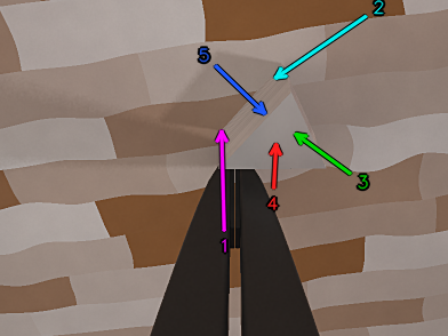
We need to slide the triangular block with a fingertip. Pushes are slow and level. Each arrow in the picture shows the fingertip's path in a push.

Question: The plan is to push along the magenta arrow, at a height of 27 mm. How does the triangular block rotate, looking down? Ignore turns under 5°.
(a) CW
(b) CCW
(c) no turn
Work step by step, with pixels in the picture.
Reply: The push goes from (224, 230) to (221, 131).
In the picture, it goes mostly up.
The center of mass is at (275, 125). Projected to the push's height, it's at (277, 138).
The push's line passes left of the center of mass.
Pushing up, left of the center of mass, turns it clockwise.
Answer: a
